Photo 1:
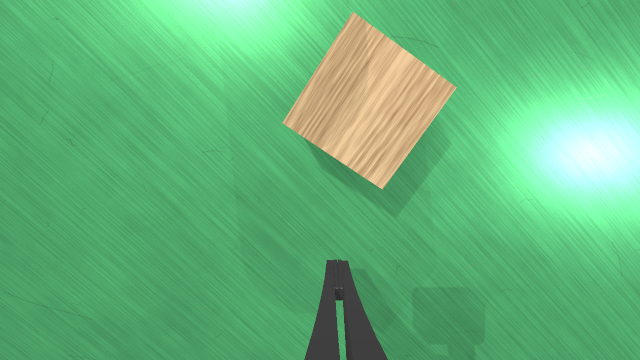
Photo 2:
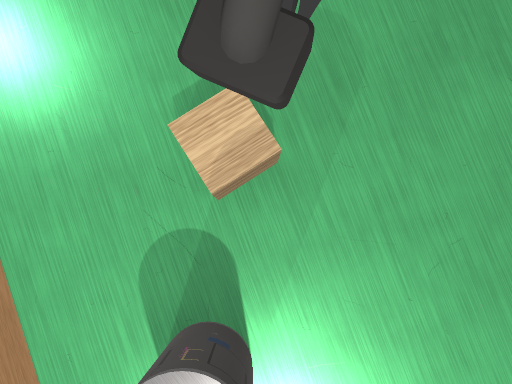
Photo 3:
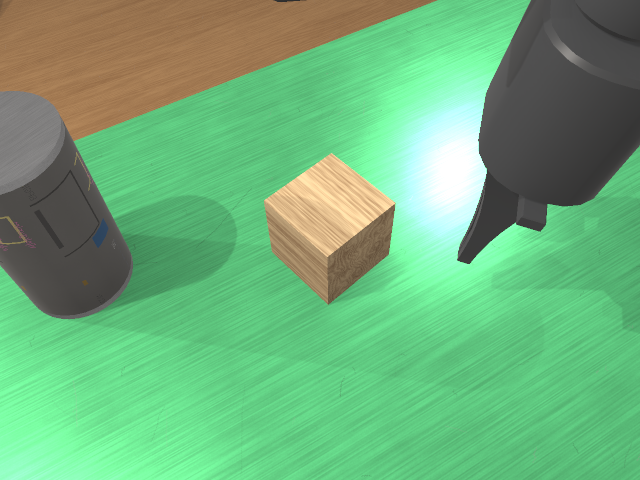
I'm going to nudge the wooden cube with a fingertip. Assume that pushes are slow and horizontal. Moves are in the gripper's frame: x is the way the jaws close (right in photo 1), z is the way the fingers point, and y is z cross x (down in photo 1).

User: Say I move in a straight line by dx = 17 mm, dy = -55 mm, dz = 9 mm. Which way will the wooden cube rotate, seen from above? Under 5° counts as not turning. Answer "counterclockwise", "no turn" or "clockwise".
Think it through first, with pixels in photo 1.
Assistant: The push goes from [336, 264] to [377, 158].
In photo 1, it goes mostly up.
The center of mass is at [361, 105].
The push's line passes right of the center of mass.
Pushing up, right of the center of mass, turns it counterclockwise.
Answer: counterclockwise
